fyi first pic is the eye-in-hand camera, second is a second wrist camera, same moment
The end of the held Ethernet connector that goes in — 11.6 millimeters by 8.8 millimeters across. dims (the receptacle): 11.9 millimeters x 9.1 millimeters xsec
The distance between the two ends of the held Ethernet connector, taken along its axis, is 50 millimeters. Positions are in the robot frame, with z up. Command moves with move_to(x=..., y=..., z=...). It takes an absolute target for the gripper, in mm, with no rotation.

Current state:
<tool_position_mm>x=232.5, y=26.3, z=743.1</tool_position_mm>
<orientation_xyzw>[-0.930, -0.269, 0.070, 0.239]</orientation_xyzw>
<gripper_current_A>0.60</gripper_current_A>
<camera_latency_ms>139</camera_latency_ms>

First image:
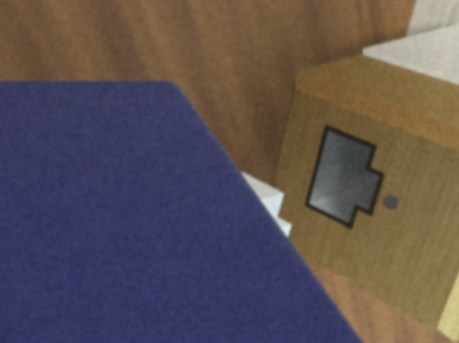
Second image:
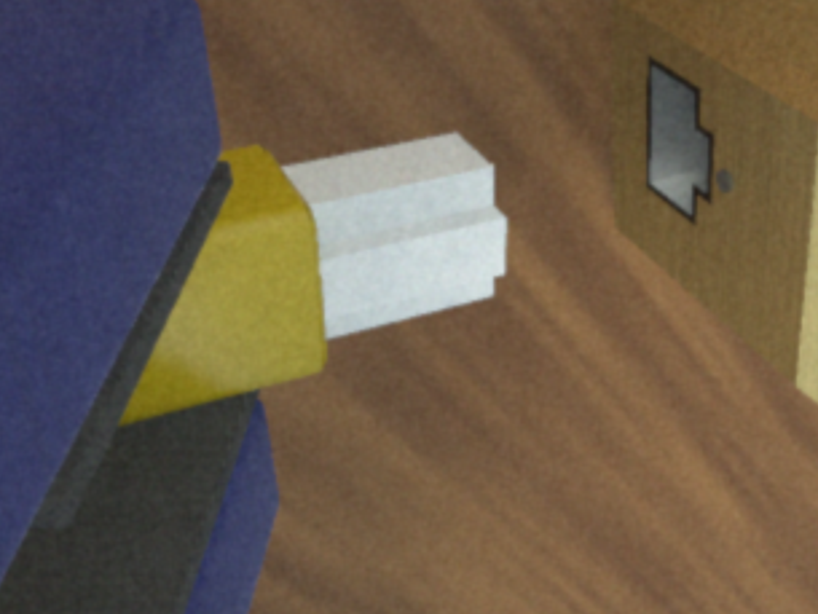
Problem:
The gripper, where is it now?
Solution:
x=232.5, y=26.3, z=743.1
